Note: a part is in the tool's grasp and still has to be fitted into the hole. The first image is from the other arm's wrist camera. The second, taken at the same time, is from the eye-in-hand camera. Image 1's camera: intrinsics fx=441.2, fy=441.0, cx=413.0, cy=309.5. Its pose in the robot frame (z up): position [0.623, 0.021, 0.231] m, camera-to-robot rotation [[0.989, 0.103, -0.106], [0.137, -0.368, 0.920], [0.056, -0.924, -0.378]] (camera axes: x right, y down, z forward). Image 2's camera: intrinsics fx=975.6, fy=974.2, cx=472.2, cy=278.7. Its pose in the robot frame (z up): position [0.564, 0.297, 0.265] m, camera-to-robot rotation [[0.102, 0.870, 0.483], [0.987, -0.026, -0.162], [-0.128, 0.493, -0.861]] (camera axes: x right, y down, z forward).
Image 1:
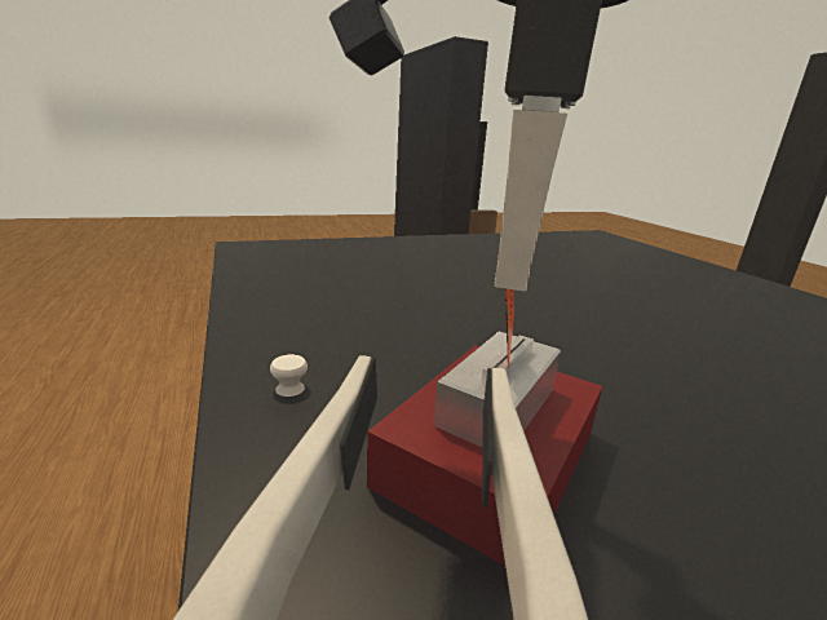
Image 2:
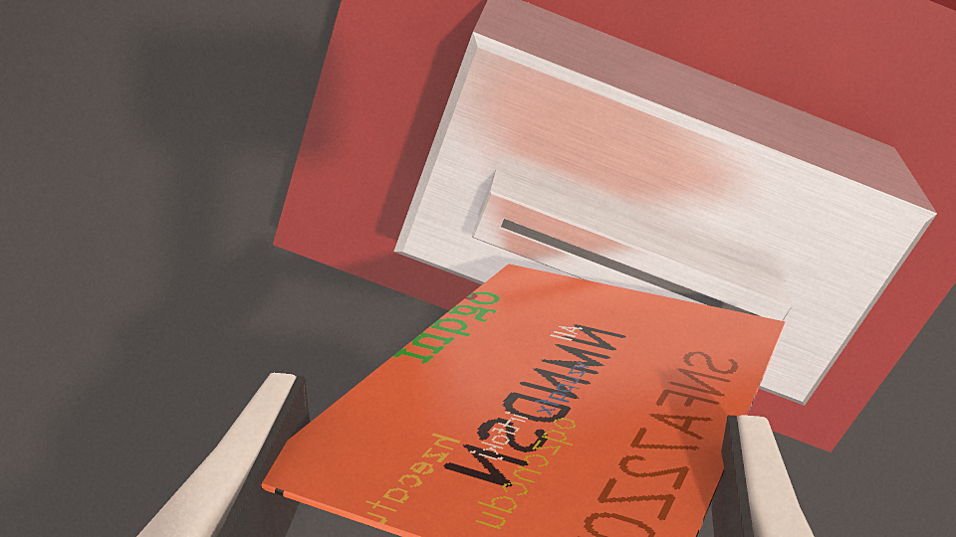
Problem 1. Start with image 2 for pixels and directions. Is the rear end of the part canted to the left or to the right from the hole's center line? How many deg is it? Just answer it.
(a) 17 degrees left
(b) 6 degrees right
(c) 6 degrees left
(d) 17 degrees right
a
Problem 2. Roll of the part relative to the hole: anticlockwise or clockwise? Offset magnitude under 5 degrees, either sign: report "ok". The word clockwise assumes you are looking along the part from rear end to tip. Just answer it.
Anticlockwise
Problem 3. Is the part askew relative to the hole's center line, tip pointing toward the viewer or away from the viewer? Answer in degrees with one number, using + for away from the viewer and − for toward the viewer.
10
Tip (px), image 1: [511, 339]
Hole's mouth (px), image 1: [510, 352]
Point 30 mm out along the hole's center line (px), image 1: [516, 312]
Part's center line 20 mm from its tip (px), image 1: [510, 316]
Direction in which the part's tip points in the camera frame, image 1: [0.15, 0.78, 0.60]
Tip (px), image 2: [639, 292]
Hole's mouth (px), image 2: [631, 272]
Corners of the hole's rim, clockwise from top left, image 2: [505, 220], [758, 316], [753, 323], [502, 228]
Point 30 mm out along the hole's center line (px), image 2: [633, 357]
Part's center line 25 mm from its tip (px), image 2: [598, 343]
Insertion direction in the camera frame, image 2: [0.13, -0.49, 0.86]
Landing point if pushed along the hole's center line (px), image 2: [638, 269]
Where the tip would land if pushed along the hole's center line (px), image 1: [509, 351]
